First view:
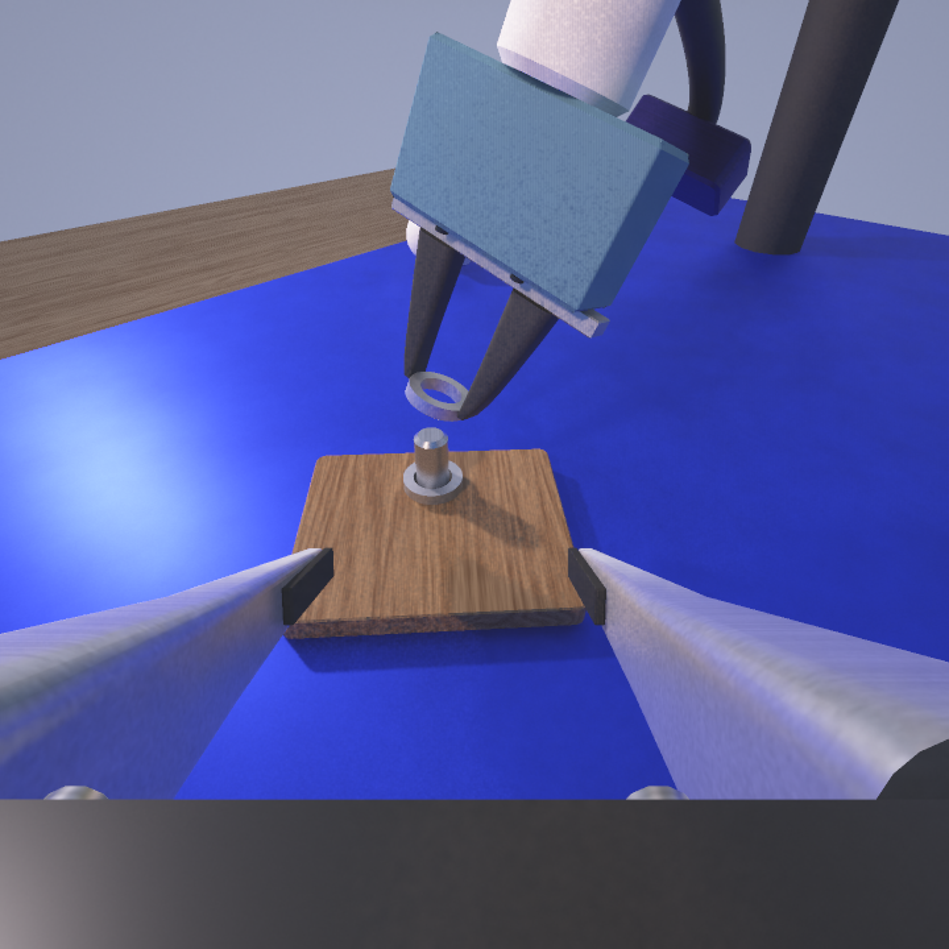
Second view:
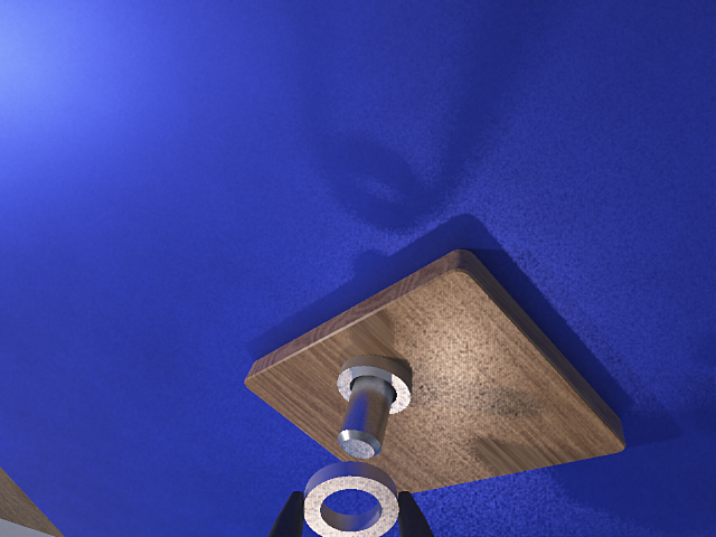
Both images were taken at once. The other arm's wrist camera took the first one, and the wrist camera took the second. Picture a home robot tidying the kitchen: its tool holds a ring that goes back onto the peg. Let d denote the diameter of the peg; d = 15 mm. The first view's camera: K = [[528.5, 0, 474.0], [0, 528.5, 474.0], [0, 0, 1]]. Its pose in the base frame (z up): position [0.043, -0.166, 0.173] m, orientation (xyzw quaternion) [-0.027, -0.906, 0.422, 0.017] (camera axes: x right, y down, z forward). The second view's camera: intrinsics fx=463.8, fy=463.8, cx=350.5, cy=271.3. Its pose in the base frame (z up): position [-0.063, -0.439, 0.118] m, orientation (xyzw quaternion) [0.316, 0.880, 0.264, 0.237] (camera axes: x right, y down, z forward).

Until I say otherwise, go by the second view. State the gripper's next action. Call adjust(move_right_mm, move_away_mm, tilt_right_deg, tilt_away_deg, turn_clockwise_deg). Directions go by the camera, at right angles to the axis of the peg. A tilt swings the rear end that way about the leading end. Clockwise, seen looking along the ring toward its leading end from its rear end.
adjust(-1.5, 3.1, -12, 17, 0)
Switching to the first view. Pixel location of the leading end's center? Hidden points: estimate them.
(437, 401)
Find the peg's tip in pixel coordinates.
(430, 434)
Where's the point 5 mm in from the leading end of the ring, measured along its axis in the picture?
(441, 391)
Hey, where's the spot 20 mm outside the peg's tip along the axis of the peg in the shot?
(428, 394)
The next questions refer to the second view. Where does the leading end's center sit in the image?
(351, 494)
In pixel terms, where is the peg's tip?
(357, 449)
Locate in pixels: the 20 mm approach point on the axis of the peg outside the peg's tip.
(341, 510)
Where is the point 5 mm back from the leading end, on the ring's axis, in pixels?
(351, 509)
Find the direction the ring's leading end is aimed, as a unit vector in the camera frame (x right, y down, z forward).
[0.00, -0.41, 0.91]
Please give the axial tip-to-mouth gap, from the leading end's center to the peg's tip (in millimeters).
16.1 mm
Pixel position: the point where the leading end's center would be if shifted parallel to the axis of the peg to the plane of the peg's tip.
(363, 445)
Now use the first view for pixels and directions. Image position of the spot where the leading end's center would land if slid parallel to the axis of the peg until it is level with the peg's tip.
(438, 433)
